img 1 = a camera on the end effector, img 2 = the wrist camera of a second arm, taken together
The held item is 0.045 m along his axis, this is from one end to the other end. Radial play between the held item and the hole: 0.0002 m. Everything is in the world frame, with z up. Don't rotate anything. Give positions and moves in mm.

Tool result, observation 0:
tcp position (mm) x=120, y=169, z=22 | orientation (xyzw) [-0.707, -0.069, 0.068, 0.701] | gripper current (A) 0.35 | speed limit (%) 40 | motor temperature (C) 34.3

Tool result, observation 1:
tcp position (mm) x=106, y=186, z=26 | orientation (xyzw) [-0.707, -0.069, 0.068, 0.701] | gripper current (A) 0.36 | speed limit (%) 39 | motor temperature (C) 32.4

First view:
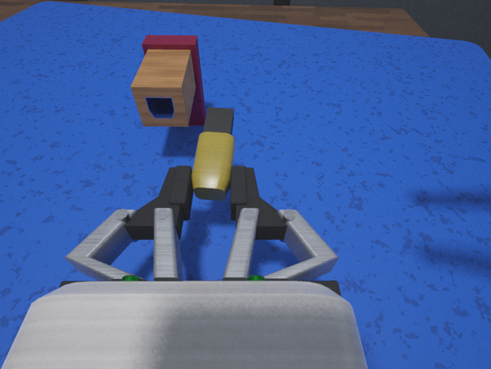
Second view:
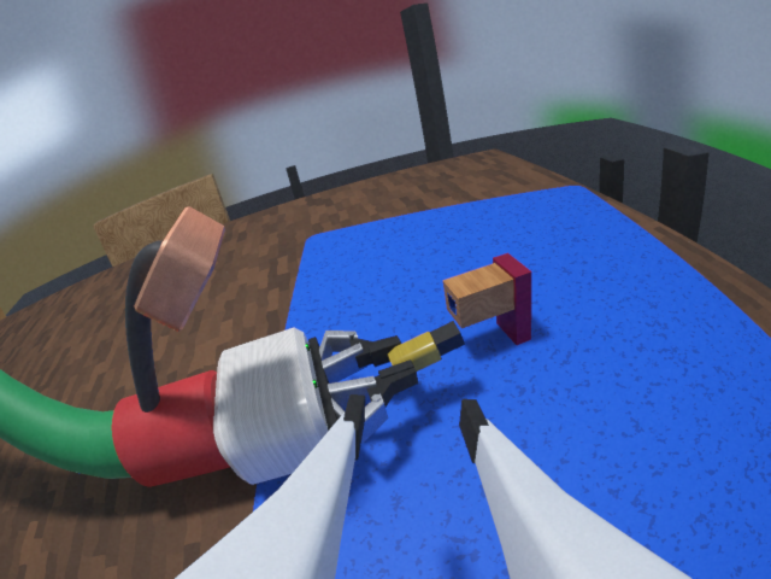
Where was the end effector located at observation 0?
x=120, y=169, z=22
